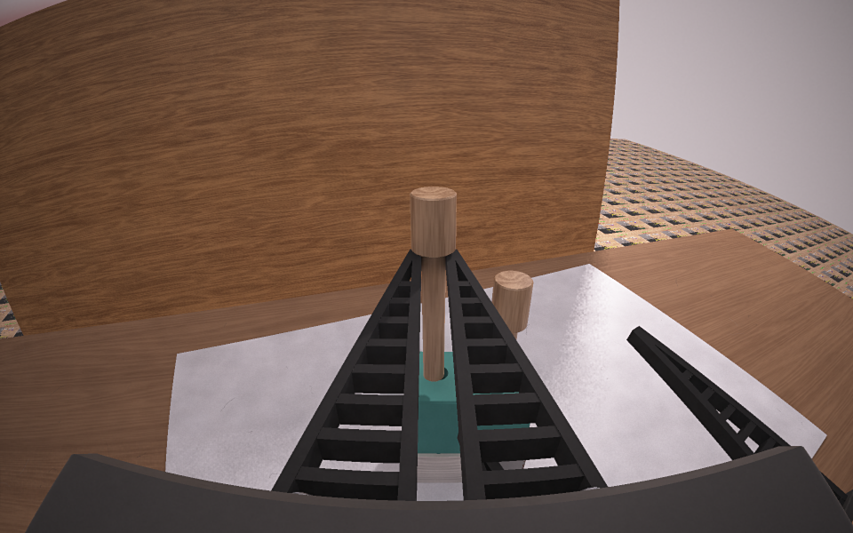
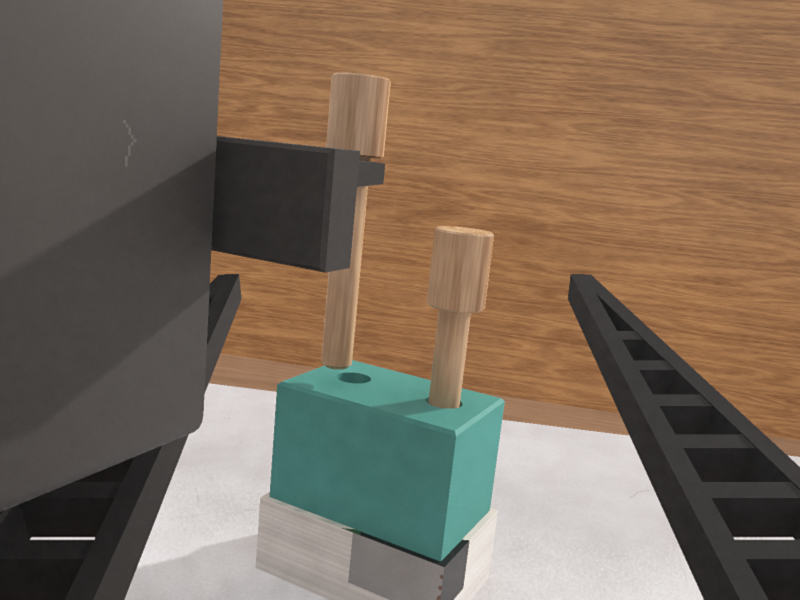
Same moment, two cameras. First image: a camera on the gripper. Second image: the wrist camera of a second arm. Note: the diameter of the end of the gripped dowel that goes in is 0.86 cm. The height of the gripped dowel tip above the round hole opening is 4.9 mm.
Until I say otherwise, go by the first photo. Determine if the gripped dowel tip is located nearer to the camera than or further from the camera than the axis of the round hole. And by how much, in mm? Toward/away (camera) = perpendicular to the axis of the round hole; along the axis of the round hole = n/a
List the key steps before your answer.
The first photo: lower end at (433, 376), round hole at (436, 372)
The second photo: lower end at (336, 366), round hole at (353, 377)
Let g be the gap along the axis, d the offset away from the first photo's camera, and s the offset to the right in the first photo
s ≈ -1.2 mm
In the first photo it looks -1.7 mm out along the axis: 0.75 g + 0.67 d = -1.7
In the second photo it looks 2.7 mm out along the axis: 0.95 g + 0.26 d - 0.16 s = 2.7
Solving: g = 4.8 mm, d = -7.9 mm
=> 7.9 mm nearer
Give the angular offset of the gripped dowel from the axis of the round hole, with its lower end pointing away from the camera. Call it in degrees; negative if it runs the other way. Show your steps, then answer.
If it were straight, the gripped dowel would be seen about 48° from end-on
It's seen about 49° from end-on
Its rear end leans 49 - 48 = 1° further from the camera, so its lower end points nearer to the camera
=> -1
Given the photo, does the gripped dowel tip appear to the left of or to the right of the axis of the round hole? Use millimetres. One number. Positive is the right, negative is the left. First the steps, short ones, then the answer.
Lower end at (433, 376), round hole at (436, 372)
Gap along the axis ≈ 4.9 mm
Pushed straight in, it lands at (433, 385)
Its miss has a component of 2.9 px to the left
Scale that way ≈ 2.31 px/mm
Offset = 2.9 / 2.31 = 1.3 mm
=> -1.3
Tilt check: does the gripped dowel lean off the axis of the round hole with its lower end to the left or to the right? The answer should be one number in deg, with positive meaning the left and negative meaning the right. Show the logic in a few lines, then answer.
Lower end at (433, 376)
50 mm back along its center line: (433, 270)
If it were straight, that would be at (435, 271)
The difference has a component of 1.5 px to the left
At about 2.81 px/mm, that's 1.5 / 2.81 = 0.5 mm
Its rear end leans asin(0.5 / 50) = 1° that way, so its lower end points to the right
=> -1
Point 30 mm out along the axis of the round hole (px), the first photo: (437, 317)
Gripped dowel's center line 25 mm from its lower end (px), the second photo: (343, 279)
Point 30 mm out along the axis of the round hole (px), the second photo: (362, 276)
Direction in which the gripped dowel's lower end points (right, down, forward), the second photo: [-0.10, 0.98, 0.19]
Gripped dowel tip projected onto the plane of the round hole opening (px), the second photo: (334, 382)
